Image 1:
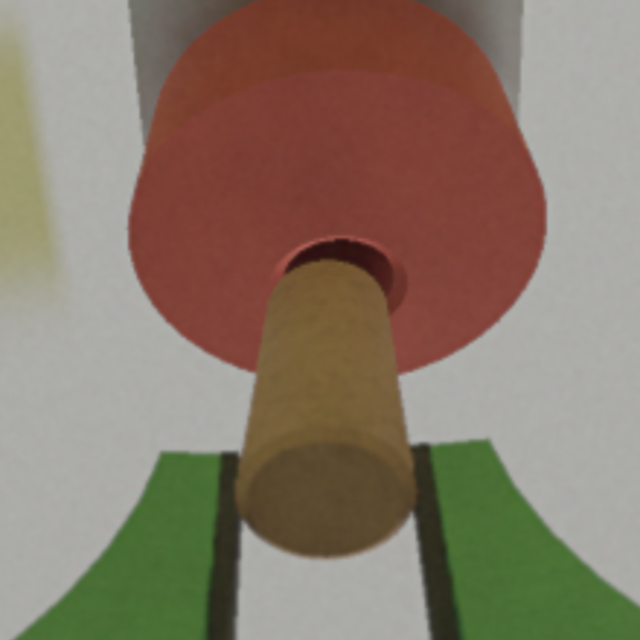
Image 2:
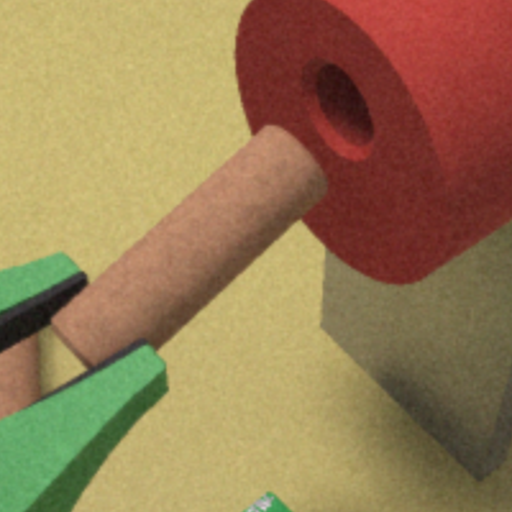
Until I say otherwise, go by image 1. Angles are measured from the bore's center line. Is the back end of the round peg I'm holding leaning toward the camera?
Yes.
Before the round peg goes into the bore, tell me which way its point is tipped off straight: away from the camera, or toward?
Away
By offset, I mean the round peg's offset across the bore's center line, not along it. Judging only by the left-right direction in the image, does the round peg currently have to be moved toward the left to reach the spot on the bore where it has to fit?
No
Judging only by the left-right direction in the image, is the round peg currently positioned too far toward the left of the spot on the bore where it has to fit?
Yes
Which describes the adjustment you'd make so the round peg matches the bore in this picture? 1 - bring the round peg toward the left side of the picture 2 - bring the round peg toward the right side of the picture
2
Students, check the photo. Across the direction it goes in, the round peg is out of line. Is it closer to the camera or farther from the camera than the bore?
Closer
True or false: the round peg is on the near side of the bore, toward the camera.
True
